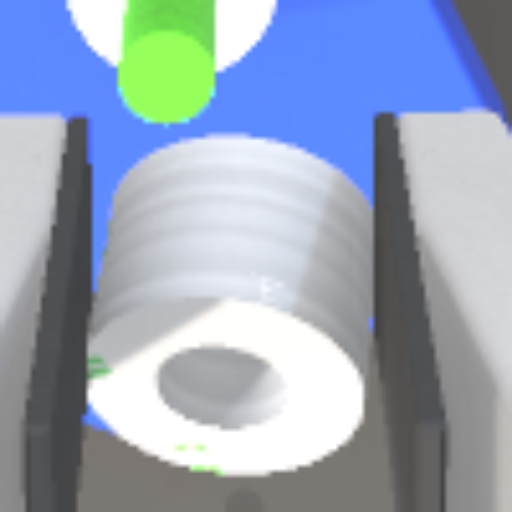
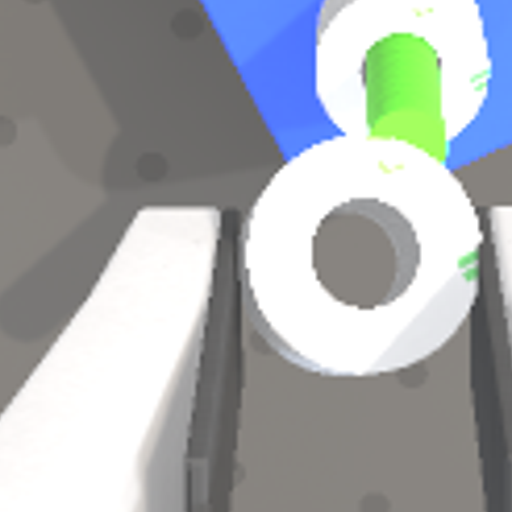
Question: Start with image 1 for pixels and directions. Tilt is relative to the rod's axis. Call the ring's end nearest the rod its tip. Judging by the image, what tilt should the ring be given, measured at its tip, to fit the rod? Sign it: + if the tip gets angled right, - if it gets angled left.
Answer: -6°
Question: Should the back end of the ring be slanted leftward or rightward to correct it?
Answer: It should be slanted rightward.
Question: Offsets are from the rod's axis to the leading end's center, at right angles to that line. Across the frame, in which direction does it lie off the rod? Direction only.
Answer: right
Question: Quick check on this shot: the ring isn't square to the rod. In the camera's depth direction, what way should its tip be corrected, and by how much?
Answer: Away from the camera, 27°
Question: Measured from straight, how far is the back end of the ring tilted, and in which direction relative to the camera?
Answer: 27°, away from the camera
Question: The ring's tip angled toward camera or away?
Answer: toward
